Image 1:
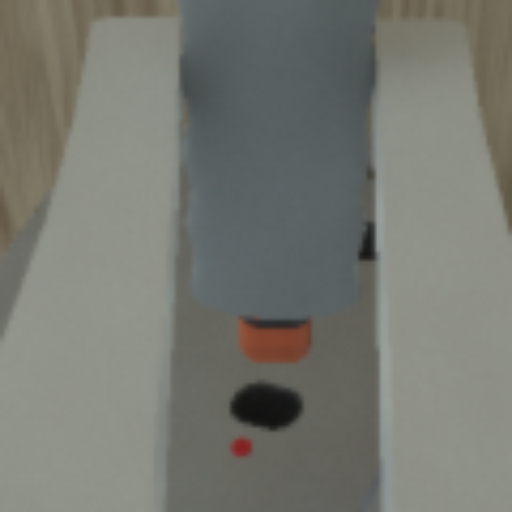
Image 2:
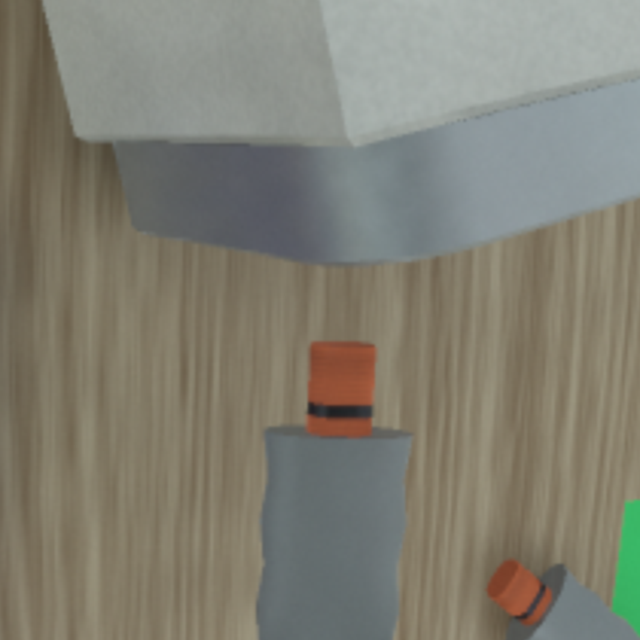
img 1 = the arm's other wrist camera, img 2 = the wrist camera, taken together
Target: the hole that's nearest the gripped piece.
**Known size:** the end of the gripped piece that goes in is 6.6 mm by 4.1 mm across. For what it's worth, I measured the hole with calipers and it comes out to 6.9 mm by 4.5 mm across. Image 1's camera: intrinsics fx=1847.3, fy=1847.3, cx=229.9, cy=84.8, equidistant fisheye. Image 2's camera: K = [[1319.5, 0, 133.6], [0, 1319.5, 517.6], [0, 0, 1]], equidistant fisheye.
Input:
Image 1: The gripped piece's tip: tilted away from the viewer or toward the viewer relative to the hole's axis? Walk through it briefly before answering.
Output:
Tip at (274, 345)
30 mm back along its center line: (277, 134)
If it were straight, that would be at (189, 111)
The difference has a component of 42.1 px toward the viewer
At about 8.25 px/mm, that's 42.1 / 8.25 = 5.1 mm
Its rear end leans asin(5.1 / 30) = 10° that way, so its tip points away from the viewer
Final answer: Away
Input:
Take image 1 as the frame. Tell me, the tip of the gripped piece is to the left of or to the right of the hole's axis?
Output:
Right
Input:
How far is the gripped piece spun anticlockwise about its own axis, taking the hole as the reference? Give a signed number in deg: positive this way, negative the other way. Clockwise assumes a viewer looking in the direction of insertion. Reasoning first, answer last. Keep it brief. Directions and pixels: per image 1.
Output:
Across its tip, its midline runs from (239, 344) to (310, 346)
Matched to the hole, that would run from (243, 332) to (306, 358)
So it's rolled about 23° anticlockwise
Final answer: 23
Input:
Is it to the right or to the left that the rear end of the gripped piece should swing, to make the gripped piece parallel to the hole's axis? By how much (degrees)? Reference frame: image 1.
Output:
11° left
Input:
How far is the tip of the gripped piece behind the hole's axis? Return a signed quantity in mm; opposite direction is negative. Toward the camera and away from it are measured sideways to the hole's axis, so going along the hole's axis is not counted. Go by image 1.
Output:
-3.7
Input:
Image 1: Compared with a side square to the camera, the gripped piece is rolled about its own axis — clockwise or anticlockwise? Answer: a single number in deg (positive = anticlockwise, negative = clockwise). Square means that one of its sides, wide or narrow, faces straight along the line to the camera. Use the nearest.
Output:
-2
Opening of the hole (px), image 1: (266, 406)
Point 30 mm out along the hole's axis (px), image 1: (186, 196)
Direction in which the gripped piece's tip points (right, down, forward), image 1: [0.01, 0.67, 0.75]
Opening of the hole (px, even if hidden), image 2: (354, 213)
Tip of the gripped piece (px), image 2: (343, 344)
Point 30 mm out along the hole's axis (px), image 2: (403, 493)
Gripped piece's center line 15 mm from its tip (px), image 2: (335, 491)
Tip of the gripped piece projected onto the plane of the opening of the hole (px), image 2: (320, 225)
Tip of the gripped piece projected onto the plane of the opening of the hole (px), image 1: (303, 423)
